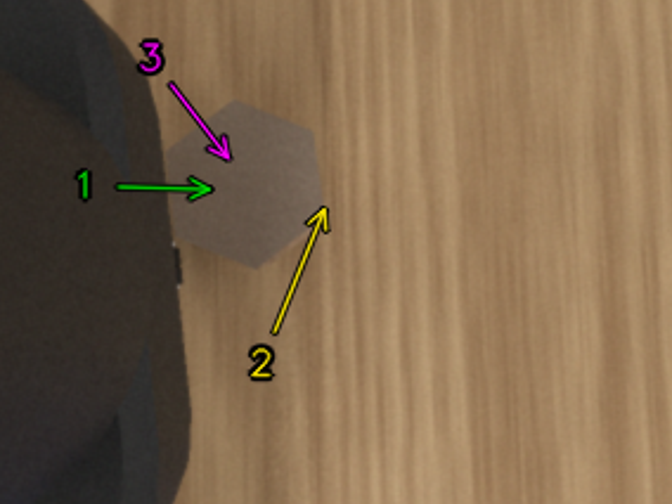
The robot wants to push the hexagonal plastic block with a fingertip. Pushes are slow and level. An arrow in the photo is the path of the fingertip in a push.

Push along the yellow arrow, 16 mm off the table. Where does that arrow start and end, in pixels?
From (274, 332) to (324, 209)

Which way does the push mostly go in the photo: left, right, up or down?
up

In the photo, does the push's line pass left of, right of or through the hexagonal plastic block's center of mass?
Right of it

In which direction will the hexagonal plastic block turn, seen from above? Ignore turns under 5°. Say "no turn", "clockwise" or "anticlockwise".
anticlockwise
